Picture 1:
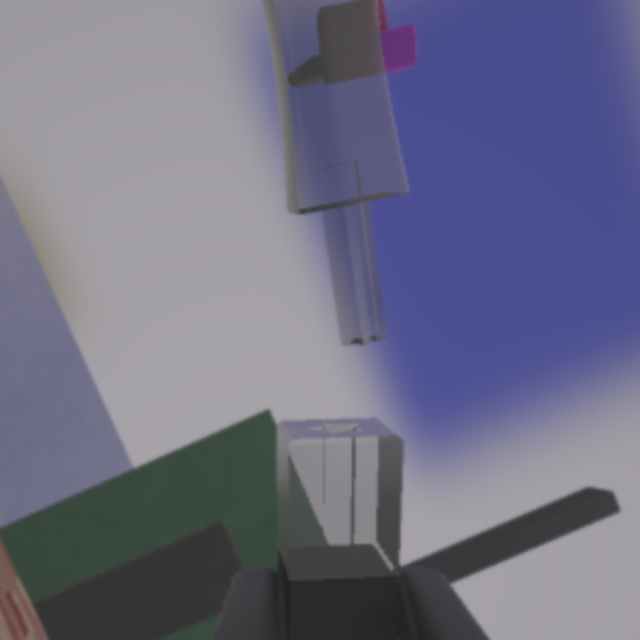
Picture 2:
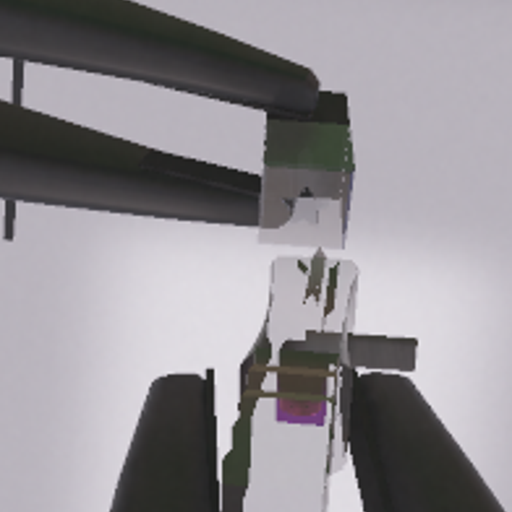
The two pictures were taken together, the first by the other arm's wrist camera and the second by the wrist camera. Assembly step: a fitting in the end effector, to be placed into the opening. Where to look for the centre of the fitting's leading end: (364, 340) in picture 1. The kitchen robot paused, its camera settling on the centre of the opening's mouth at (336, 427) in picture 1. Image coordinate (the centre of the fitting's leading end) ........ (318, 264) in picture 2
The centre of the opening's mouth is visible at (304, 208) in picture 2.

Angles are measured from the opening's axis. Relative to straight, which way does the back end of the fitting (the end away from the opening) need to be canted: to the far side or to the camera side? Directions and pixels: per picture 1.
Far side

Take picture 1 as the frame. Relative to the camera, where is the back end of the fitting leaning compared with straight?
Toward the camera

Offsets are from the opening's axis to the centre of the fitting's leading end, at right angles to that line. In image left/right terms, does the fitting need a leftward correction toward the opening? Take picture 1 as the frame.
Yes

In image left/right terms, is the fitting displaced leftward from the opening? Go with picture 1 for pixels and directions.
No

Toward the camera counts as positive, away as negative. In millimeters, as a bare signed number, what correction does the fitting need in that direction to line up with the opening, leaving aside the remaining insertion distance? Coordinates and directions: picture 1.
2

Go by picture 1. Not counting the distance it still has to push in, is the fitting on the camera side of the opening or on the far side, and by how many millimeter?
On the far side, 2 mm.

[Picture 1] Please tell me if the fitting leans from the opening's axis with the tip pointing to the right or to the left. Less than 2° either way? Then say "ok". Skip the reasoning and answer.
right

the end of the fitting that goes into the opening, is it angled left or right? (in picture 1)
right

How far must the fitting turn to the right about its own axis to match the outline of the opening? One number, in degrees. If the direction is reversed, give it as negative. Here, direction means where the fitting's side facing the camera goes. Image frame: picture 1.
-3
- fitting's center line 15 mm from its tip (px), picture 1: (339, 158)
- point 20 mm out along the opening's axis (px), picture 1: (339, 186)
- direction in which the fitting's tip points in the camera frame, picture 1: [0.18, 0.90, 0.40]
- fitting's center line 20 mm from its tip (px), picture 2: (306, 338)
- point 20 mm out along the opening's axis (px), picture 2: (306, 304)
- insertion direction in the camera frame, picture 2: [0.09, -0.53, 0.84]
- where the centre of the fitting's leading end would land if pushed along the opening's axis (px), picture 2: (317, 231)
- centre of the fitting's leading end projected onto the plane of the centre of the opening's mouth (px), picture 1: (363, 423)

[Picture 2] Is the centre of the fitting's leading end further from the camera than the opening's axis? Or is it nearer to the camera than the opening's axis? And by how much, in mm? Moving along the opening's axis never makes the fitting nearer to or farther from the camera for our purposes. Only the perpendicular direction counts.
further, 3 mm

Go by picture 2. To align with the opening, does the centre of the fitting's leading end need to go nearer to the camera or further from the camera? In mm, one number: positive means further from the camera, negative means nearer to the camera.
-3
